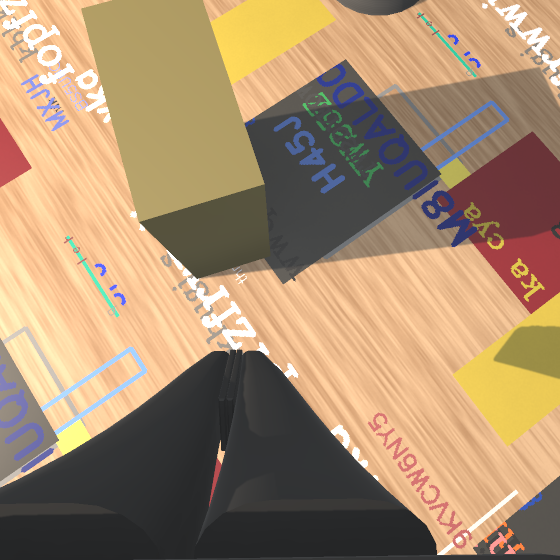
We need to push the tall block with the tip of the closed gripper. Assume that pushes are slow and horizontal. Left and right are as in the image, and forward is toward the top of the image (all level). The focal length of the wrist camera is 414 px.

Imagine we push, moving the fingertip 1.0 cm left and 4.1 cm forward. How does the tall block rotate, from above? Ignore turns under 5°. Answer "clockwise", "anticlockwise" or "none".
none

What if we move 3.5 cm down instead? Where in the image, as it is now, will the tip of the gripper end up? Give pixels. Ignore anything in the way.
(248, 368)

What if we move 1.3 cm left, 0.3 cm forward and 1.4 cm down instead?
(196, 357)

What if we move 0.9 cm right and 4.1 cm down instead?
(275, 367)

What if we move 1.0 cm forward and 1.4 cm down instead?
(242, 332)

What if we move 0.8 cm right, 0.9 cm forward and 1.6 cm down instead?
(272, 337)

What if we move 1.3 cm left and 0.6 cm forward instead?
(182, 345)

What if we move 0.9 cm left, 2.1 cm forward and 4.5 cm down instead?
(226, 308)

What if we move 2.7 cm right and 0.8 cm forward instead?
(348, 336)
